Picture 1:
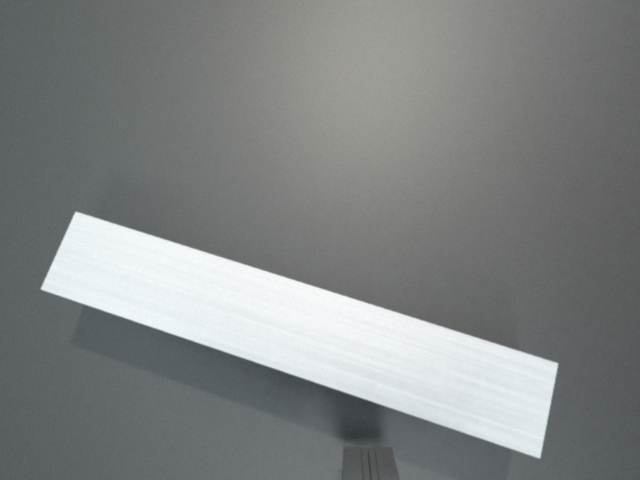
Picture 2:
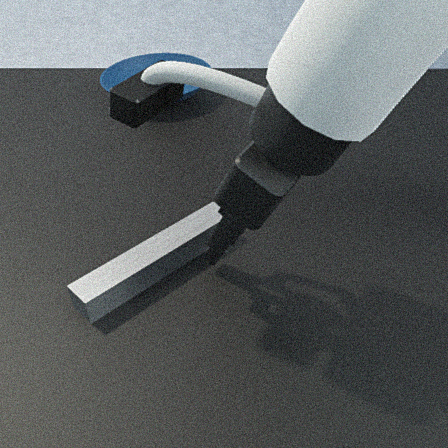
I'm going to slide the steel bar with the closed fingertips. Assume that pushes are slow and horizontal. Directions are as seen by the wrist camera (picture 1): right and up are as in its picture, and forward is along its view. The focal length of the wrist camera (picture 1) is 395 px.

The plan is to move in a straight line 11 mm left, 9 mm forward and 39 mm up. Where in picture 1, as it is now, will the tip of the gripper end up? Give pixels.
(331, 333)

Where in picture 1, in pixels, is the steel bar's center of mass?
(292, 324)

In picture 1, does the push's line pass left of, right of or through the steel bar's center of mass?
Right of it

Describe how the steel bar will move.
It slides, and turns counterclockwise by about 15° (seen from above).
